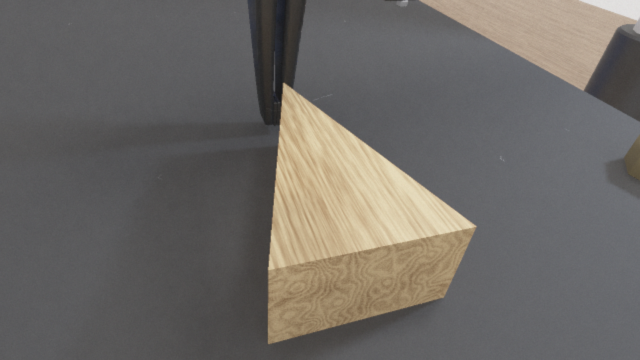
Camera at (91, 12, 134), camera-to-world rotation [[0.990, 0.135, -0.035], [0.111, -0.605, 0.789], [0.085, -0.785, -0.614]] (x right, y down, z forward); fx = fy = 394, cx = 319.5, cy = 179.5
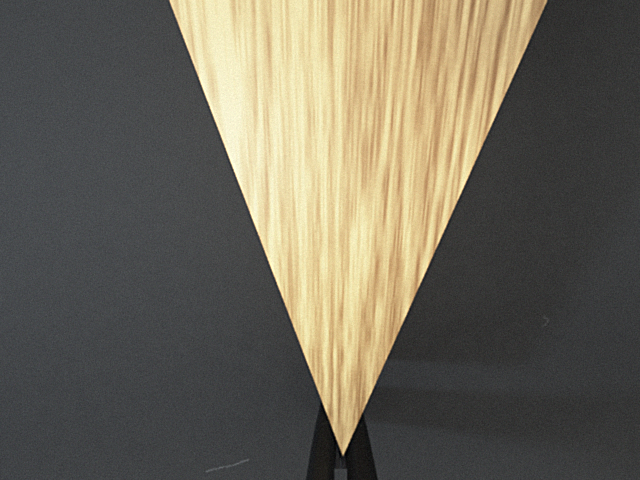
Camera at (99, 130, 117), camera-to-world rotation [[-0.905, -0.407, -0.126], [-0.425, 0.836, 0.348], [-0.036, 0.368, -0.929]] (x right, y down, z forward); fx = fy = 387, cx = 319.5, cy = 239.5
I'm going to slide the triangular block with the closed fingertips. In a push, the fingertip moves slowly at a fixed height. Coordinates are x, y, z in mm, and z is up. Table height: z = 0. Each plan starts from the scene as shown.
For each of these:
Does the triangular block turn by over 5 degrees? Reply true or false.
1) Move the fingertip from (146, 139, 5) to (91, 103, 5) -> true
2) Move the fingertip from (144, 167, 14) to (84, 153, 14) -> true
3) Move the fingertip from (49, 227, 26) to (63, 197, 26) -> false
